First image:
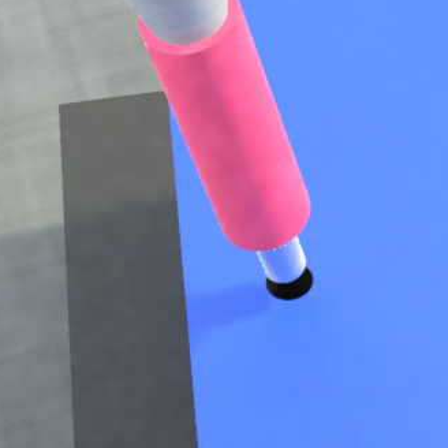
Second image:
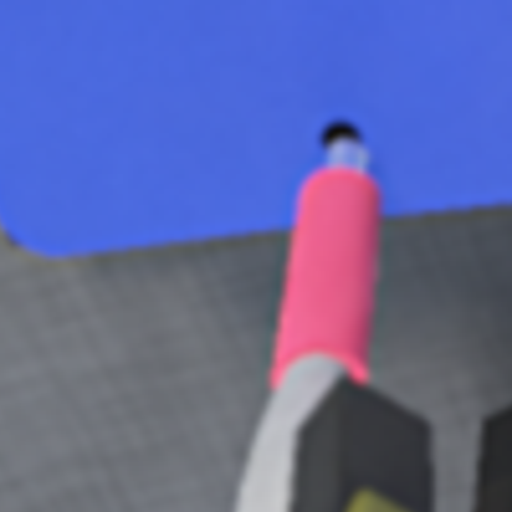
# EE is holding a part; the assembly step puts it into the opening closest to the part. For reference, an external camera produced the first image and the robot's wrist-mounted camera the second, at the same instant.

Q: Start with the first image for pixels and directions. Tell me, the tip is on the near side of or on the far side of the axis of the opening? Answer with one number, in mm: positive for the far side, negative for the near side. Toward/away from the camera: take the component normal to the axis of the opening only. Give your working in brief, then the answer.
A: The first image: tip at (285, 266), opening at (289, 280)
The second image: tip at (347, 154), opening at (341, 139)
Let g be the gap along the axis, d the offset away from the first image's camera, and s the offset to the right in the first image
s ≈ -0.2 mm
In the first image it looks 1.3 mm out along the axis: 0.6 g + 0.8 d = 1.3
In the second image it looks 1.0 mm across the axis (right is positive): -0.89 d - 0.45 s = 1.0
Solving: g = 3.5 mm, d = -1.0 mm
Answer: -1.0
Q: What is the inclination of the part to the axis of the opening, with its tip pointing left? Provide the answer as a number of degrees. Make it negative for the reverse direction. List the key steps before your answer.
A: Tip at (285, 266)
30 mm back along its center line: (201, 49)
If it were straight, that would be at (251, 31)
The difference has a component of 51.2 px left
At about 13.33 px/mm, that's 51.2 / 13.33 = 3.8 mm
Its tail end leans asin(3.8 / 30) = 7° that way, so its tip points right
Answer: -7
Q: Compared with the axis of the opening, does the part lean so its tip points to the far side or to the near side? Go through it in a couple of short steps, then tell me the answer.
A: If it were straight, the part would be seen about 37° from end-on
It's seen about 36° from end-on
Its tail end leans 37 - 36 = 1° to the near side, so its tip points to the far side
Answer: Far side
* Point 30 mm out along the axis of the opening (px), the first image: (256, 51)
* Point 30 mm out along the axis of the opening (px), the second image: (296, 292)
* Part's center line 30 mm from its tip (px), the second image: (323, 349)
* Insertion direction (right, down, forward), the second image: [0.06, -0.61, 0.79]
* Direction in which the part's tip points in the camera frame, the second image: [0.01, -0.70, 0.71]
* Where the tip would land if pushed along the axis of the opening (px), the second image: (351, 139)
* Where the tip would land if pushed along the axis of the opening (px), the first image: (289, 290)
